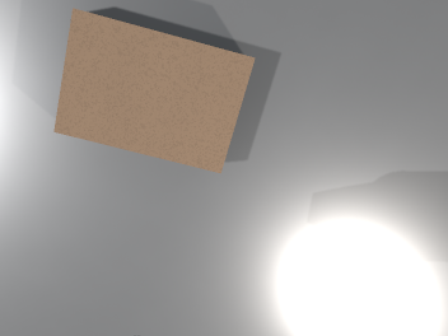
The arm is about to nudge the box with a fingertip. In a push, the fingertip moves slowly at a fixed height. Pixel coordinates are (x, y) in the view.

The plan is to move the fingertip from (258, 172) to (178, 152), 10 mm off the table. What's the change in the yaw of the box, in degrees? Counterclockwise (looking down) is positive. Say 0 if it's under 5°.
-19
